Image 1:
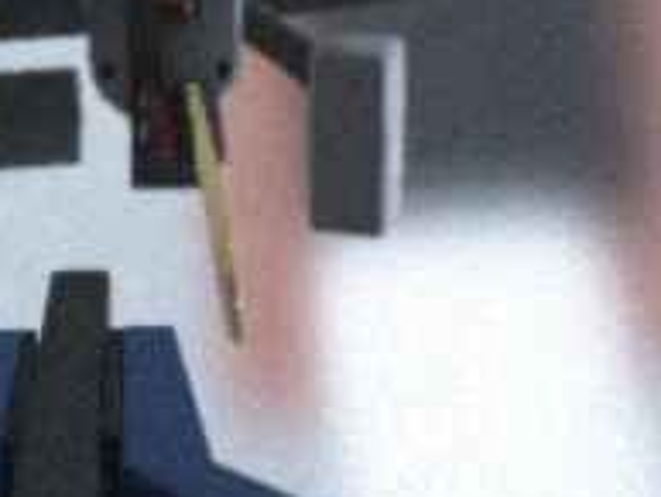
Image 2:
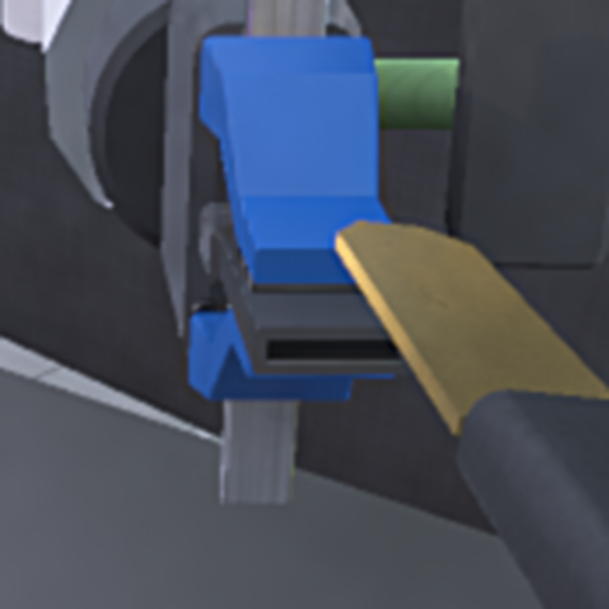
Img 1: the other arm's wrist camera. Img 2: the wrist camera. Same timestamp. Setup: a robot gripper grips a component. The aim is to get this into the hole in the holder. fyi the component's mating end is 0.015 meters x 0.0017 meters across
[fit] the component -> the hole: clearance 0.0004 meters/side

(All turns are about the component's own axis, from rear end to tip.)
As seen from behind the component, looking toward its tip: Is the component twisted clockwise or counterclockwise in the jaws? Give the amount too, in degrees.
6 degrees clockwise

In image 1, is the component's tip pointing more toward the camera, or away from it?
toward

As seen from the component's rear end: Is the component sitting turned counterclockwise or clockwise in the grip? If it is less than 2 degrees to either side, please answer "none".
clockwise

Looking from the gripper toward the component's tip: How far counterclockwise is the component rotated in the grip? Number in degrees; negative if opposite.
-6

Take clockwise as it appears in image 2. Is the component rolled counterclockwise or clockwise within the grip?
clockwise
